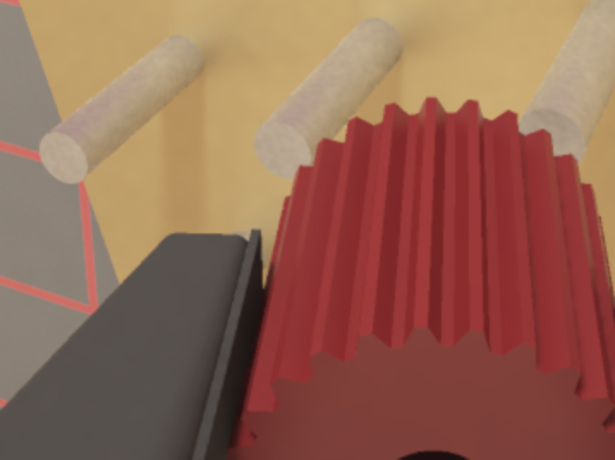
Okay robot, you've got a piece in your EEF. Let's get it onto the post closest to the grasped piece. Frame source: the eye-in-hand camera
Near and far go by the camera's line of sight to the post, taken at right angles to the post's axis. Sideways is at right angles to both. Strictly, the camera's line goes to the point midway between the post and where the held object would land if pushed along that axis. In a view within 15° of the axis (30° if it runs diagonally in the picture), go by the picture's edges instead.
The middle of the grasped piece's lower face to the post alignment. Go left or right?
Right
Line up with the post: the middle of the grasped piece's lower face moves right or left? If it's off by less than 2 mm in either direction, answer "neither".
Right
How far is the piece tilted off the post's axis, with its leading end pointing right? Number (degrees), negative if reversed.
-19.2
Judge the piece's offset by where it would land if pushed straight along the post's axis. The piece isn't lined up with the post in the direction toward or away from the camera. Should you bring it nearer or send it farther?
Farther
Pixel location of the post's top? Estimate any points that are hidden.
[550, 140]
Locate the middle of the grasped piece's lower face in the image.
[440, 235]
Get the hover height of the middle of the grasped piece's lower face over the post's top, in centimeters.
2.11
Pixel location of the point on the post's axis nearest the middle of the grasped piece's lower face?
[476, 283]
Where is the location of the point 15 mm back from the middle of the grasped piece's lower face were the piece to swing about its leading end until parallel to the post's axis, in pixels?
[360, 371]
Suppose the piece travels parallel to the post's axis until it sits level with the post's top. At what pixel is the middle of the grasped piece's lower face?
[520, 100]
